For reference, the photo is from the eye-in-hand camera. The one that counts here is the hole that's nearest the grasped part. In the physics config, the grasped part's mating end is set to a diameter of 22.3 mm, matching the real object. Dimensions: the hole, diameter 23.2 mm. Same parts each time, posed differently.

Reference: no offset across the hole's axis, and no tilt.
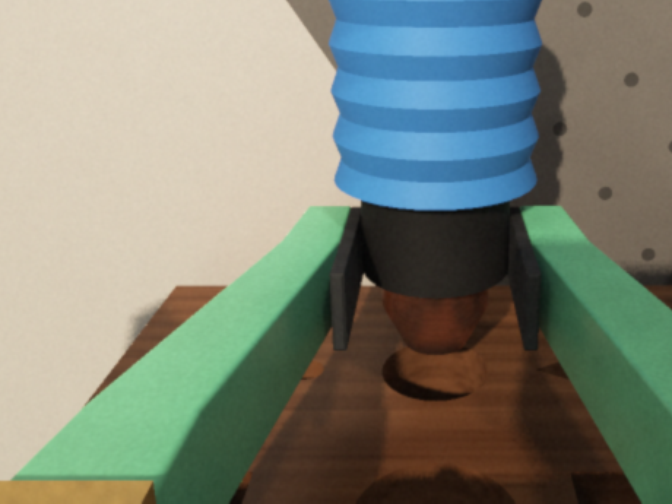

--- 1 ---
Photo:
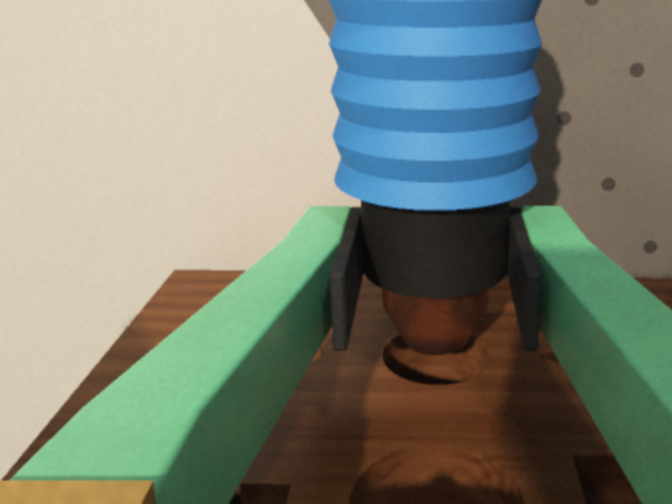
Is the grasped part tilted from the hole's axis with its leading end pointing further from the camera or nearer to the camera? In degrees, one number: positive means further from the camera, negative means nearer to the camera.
0.3

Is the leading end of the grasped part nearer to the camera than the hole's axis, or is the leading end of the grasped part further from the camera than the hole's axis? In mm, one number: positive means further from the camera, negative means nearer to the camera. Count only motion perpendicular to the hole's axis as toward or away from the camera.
0.3

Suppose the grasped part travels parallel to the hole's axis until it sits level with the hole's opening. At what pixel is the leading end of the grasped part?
(435, 353)

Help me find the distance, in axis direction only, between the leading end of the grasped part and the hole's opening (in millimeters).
3.6

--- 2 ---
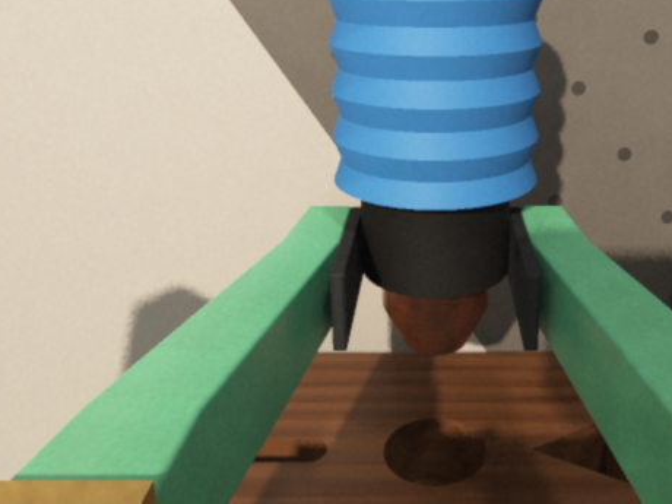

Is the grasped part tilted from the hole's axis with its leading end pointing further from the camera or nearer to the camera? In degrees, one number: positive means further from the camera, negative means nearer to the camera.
0.0

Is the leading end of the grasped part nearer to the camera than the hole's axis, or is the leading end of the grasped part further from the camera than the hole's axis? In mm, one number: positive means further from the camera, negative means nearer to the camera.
0.0

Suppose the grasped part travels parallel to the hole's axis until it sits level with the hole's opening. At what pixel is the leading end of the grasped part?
(436, 449)

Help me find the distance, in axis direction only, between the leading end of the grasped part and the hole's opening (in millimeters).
27.8

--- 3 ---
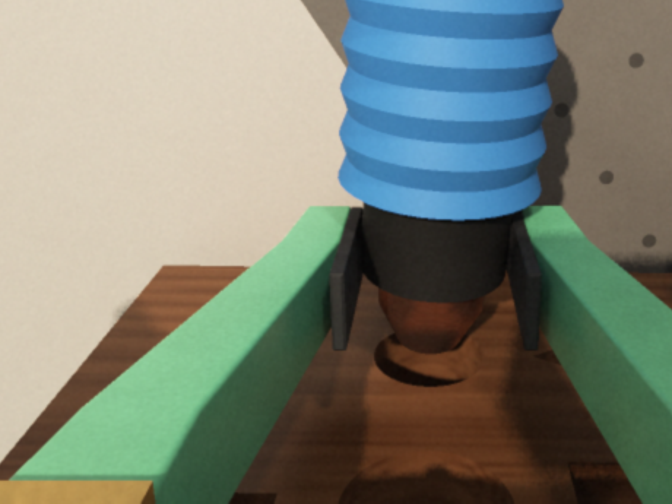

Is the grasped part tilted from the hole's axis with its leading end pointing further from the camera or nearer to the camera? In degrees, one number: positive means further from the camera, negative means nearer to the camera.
2.4

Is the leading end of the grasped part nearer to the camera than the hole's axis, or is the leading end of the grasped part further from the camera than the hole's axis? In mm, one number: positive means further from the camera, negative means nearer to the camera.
4.9

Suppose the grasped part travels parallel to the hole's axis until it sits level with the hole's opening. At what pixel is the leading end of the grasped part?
(428, 342)

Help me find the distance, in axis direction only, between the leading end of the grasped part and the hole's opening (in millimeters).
1.5

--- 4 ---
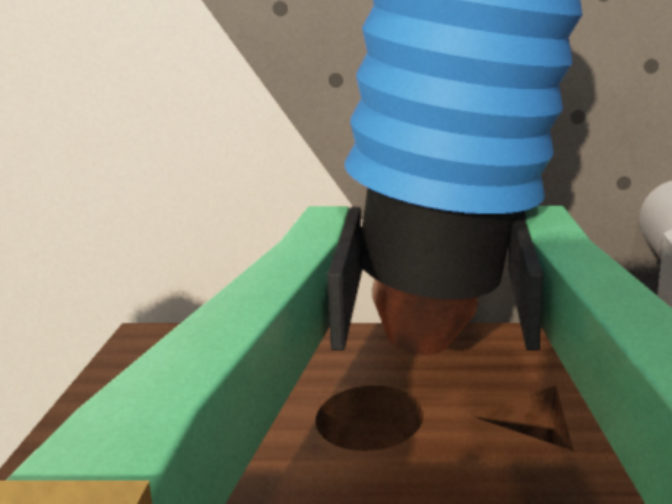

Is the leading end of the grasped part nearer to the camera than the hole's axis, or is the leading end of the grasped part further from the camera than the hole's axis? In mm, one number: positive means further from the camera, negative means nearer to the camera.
3.0

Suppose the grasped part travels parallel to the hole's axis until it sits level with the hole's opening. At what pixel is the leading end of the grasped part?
(418, 405)

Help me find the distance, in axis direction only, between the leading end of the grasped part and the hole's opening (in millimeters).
16.7

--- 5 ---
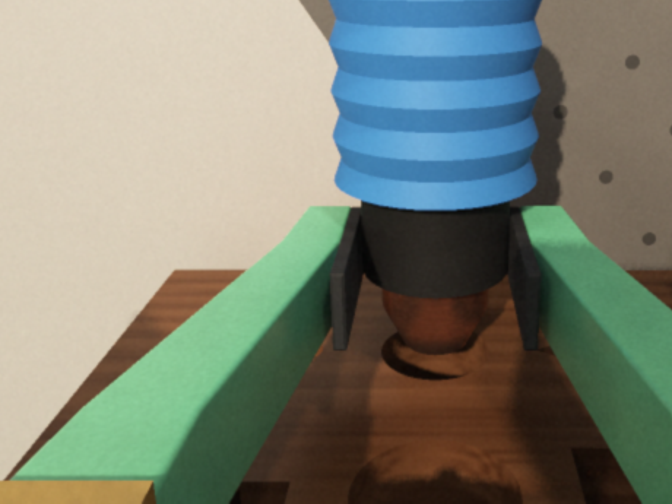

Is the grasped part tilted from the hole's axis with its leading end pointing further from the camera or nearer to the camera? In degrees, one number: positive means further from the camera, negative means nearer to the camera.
0.0

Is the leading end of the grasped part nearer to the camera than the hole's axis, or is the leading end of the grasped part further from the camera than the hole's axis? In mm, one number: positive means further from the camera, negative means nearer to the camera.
-0.3

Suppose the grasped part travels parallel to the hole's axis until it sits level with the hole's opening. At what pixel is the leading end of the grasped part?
(435, 350)

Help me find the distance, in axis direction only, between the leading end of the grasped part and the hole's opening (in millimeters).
2.9

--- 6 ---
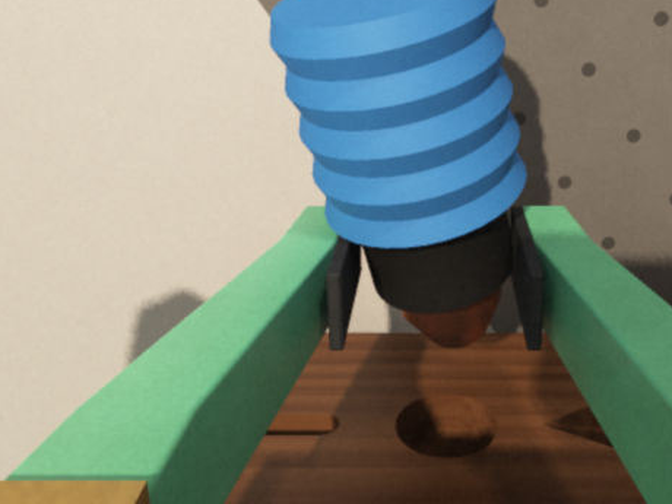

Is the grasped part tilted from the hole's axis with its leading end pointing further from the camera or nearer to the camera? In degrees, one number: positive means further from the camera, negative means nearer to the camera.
12.6

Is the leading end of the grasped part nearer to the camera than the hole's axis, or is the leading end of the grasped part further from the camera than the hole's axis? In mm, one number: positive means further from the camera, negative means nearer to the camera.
1.9

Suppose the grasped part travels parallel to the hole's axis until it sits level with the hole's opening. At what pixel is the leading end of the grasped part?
(457, 419)

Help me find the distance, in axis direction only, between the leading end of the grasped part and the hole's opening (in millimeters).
23.5

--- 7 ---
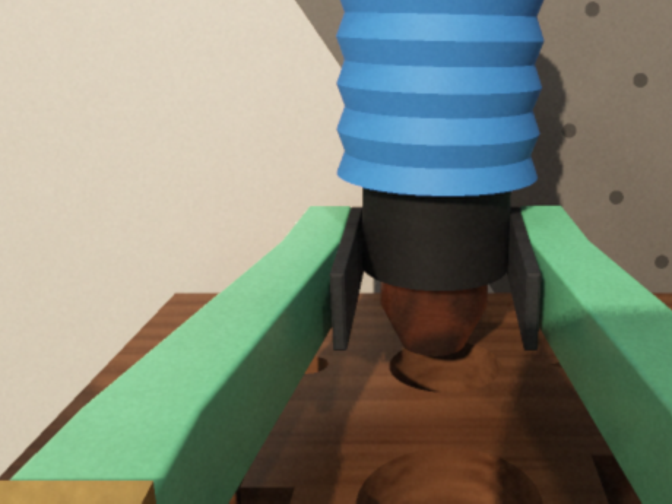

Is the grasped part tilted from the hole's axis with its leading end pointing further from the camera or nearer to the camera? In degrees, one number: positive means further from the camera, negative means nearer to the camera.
0.0

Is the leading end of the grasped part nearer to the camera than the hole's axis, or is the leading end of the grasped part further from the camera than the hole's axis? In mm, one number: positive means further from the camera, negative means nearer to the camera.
3.7

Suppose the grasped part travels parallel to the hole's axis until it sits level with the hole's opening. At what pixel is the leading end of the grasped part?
(433, 356)

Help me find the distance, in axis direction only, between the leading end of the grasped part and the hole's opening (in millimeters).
3.3
